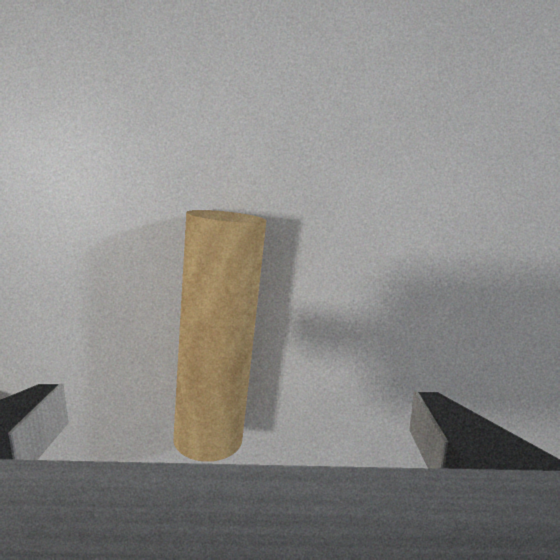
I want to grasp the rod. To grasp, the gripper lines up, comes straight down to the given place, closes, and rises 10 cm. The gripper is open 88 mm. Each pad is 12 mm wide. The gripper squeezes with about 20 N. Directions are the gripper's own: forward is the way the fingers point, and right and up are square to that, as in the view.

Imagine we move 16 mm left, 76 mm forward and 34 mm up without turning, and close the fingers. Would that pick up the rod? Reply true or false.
true
